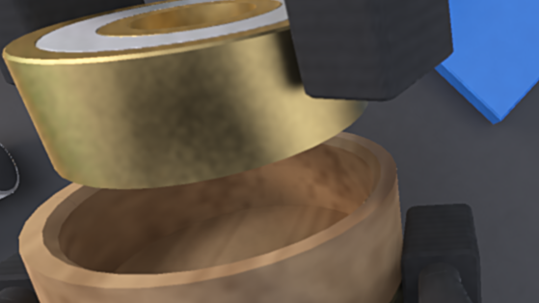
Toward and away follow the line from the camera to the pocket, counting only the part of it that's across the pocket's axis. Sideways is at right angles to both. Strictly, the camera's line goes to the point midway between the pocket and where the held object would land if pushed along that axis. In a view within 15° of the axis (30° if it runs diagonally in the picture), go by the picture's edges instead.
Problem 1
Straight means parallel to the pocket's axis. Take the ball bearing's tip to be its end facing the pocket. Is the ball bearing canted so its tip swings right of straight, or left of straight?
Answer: Right
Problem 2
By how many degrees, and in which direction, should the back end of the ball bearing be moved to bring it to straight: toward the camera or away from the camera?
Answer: 1.7°, away from the camera
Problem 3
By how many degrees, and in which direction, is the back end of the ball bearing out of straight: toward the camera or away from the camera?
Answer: 1.7°, toward the camera
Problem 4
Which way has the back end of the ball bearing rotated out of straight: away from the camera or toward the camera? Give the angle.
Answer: Toward the camera, 1.7°
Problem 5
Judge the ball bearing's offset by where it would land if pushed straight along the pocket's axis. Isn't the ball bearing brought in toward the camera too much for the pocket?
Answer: No
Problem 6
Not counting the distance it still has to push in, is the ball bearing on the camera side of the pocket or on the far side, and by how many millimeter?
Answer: On the far side, 1.7 mm.
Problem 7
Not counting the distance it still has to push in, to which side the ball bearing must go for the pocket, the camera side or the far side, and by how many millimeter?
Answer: To the camera side, 1.7 mm.
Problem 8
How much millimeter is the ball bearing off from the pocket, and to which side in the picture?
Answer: 1.3 mm to the right
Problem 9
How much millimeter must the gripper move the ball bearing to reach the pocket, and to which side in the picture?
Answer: 1.3 mm to the left
